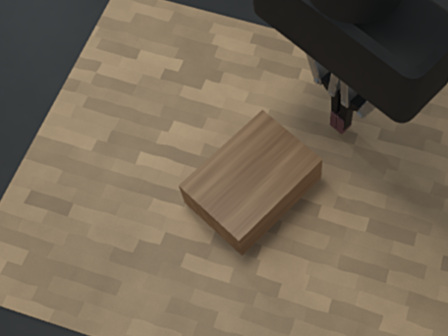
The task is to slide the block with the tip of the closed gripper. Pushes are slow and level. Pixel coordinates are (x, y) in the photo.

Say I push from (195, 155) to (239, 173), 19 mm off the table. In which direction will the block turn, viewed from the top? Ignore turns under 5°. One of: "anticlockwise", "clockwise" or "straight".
straight
